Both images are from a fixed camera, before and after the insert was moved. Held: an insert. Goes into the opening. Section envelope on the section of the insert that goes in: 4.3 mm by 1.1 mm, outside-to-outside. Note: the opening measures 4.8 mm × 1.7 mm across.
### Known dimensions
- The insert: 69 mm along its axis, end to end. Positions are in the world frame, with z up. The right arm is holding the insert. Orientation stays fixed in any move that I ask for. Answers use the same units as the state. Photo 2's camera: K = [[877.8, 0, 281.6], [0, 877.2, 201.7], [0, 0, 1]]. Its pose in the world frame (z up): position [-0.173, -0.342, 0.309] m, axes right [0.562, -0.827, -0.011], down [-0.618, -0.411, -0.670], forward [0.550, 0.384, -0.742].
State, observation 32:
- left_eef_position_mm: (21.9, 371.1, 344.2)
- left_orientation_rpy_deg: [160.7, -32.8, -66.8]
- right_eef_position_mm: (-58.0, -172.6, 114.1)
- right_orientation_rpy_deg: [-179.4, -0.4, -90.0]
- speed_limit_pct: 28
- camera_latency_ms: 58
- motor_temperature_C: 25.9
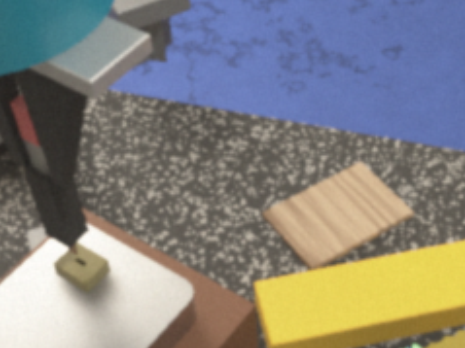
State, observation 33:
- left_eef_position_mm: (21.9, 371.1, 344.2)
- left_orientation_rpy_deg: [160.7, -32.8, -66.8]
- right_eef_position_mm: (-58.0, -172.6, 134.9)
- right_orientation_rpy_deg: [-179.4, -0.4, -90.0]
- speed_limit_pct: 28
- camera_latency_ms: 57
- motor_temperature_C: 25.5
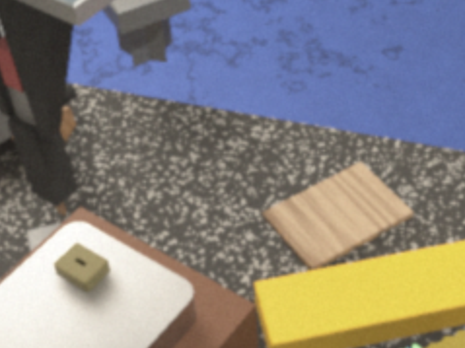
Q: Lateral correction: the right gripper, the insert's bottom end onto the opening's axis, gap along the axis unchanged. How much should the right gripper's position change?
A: (0.3, -1.9, 0.0)
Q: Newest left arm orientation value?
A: [160.7, -32.8, -66.8]
